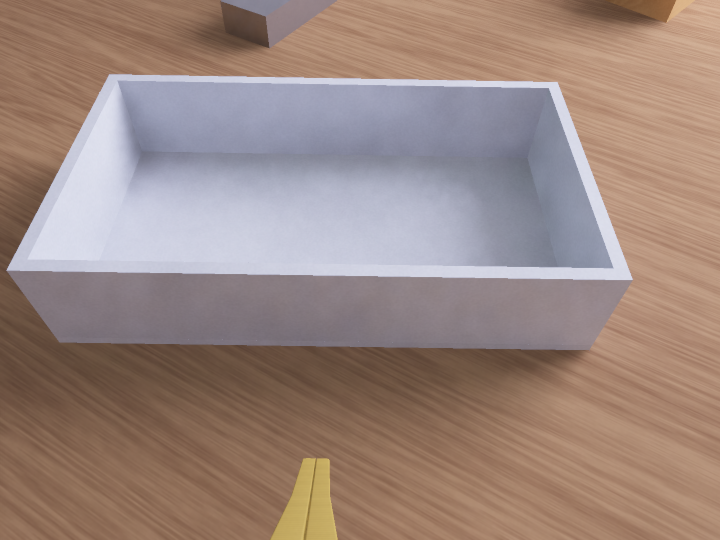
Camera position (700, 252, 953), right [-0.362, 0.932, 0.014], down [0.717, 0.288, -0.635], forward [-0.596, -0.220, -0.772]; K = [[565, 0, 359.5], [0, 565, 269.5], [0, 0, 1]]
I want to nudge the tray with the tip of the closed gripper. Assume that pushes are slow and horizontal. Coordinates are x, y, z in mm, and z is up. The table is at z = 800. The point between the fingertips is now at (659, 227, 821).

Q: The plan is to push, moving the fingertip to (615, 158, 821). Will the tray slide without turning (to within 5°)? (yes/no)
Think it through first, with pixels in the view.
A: The push goes from (316, 472) to (168, 256).
In the view, it goes mostly up.
The center of mass is at (330, 213). Projected to the push's height, it's at (329, 194).
The push's line passes left of the center of mass.
Pushing up, left of the center of mass, turns it clockwise.
Answer: no

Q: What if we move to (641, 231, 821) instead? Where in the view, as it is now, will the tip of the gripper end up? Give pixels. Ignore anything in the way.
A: (359, 412)

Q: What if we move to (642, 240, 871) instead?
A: (412, 312)

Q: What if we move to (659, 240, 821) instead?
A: (370, 493)

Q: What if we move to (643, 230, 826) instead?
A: (353, 408)

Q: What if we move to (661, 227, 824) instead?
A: (311, 475)
